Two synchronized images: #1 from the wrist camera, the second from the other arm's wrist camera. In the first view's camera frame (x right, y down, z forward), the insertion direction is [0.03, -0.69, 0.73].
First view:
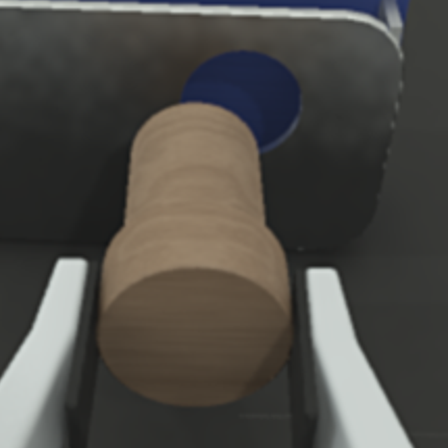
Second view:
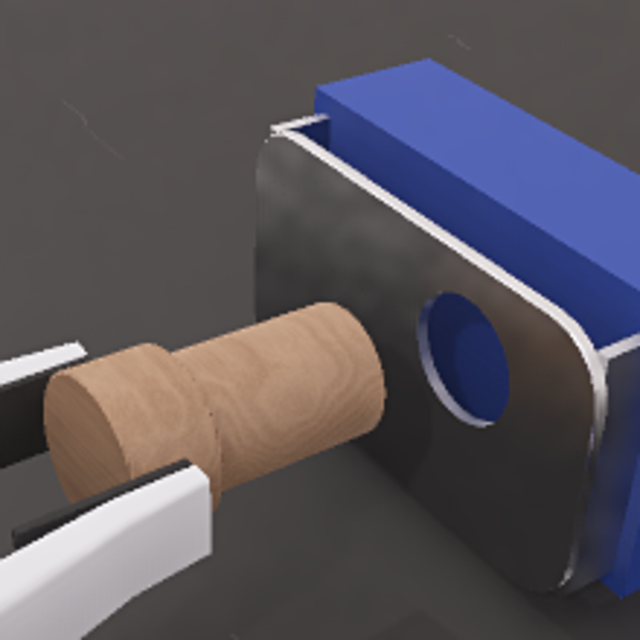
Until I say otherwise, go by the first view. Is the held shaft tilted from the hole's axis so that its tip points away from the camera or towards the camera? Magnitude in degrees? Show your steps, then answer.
Tip at (194, 159)
50 mm back along its center line: (194, 308)
If it were straight, that would be at (187, 315)
The difference has a component of 6.3 px towards the camera
At about 3.91 px/mm, that's 6.3 / 3.91 = 1.6 mm
Its back end leans asin(1.6 / 50) = 2° that way, so its tip points away from the camera
Answer: Away, 2°

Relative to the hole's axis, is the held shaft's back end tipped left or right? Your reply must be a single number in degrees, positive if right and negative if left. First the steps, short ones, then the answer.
Tip at (194, 159)
50 mm back along its center line: (194, 308)
If it were straight, that would be at (187, 315)
The difference has a component of 7.5 px right
At about 5.43 px/mm, that's 7.5 / 5.43 = 1.4 mm
Its back end leans asin(1.4 / 50) = 2° that way, so its tip points left
Answer: 2
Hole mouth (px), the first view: (241, 105)
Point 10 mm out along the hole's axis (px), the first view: (241, 128)
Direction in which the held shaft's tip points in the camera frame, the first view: [0.01, -0.66, 0.75]
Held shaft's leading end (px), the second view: (341, 368)
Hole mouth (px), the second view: (462, 359)
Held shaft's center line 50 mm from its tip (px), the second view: (129, 447)
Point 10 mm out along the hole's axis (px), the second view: (425, 374)
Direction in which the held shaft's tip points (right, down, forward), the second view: [0.79, -0.30, 0.54]
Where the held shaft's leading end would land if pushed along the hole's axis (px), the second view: (430, 334)
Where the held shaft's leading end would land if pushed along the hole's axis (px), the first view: (197, 103)
